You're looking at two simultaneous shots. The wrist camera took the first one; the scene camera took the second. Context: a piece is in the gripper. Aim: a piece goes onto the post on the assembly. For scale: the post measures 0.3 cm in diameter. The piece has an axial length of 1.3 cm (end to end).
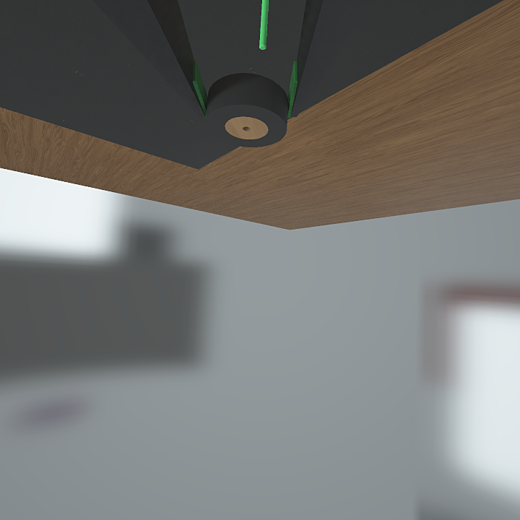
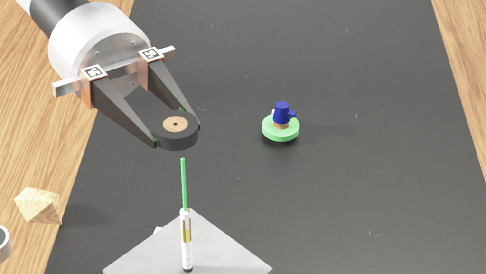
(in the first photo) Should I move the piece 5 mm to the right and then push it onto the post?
Yes. It's already straight, so go ahead.
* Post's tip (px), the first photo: [262, 48]
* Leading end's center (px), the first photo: [248, 100]
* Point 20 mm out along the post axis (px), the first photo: [260, 90]
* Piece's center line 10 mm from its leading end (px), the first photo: [247, 121]
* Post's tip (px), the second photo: [182, 158]
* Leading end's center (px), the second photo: [176, 137]
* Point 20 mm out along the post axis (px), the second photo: [181, 139]
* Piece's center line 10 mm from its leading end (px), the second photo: [175, 127]
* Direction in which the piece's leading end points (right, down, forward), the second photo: [-0.02, 0.76, 0.64]
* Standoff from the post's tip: 25 mm
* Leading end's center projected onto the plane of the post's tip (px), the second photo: [177, 160]
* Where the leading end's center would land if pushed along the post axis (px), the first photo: [251, 47]
